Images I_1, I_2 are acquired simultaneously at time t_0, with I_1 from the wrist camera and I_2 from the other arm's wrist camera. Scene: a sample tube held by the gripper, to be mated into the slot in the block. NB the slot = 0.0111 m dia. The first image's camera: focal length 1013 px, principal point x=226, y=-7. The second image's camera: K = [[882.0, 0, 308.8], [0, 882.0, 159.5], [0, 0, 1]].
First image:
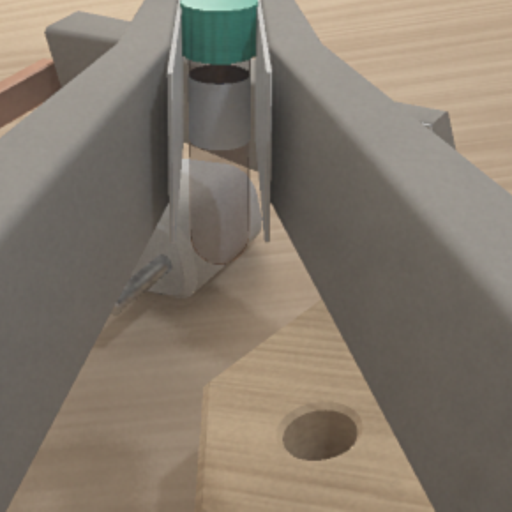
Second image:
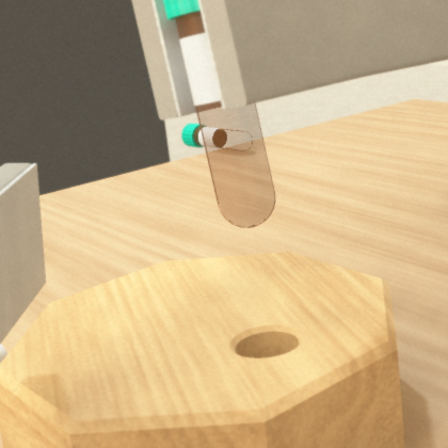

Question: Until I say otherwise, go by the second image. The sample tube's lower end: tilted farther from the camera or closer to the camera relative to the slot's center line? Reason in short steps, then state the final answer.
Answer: Lower end at x=252, y=226
10 mm back along its center line: x=238, y=161
If it were straight, that would be at x=245, y=161
The difference has a component of 2.2 px farther from the camera
At about 1.57 px/mm, that's 2.2 / 1.57 = 1.4 mm
Its top leans asin(1.4 / 10) = 8° that way, so its lower end points closer to the camera
Answer: closer
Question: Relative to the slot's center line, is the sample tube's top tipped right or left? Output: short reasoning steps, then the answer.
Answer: Lower end at x=252, y=226
10 mm back along its center line: x=238, y=161
If it were straight, that would be at x=245, y=161
The difference has a component of 7.1 px left
At about 6.8 px/mm, that's 7.1 / 6.8 = 1.0 mm
Its top leans asin(1.0 / 10) = 6° that way, so its lower end points right
Answer: left
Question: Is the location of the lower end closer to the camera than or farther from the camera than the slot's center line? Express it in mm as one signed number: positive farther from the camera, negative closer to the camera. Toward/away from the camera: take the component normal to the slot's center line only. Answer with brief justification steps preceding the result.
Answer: The second image: lower end at x=252, y=226, slot at x=266, y=340
The first image: lower end at x=219, y=260, slot at x=319, y=429
Let g be the gap along the axis, d the offset away from the second image's camera, and s the offset to the right in the second image
s ≈ -0.1 mm
In the second image it looks 16.9 mm out along the axis: 0.91 g + 0.42 d = 16.9
In the first image it looks -10.1 mm across the axis (right is positive): 0.77 d - 0.64 s = -10.1
Solving: g = 24.7 mm, d = -13.2 mm
Answer: -13.2
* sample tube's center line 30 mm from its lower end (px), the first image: x=219, y=68
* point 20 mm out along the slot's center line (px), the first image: x=297, y=309
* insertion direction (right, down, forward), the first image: [0.17, 0.96, 0.24]
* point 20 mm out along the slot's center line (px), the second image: x=254, y=229
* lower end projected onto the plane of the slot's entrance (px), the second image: x=270, y=377
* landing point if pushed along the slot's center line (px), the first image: x=247, y=404
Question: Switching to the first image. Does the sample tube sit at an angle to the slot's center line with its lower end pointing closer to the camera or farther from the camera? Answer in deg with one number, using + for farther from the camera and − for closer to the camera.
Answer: 1
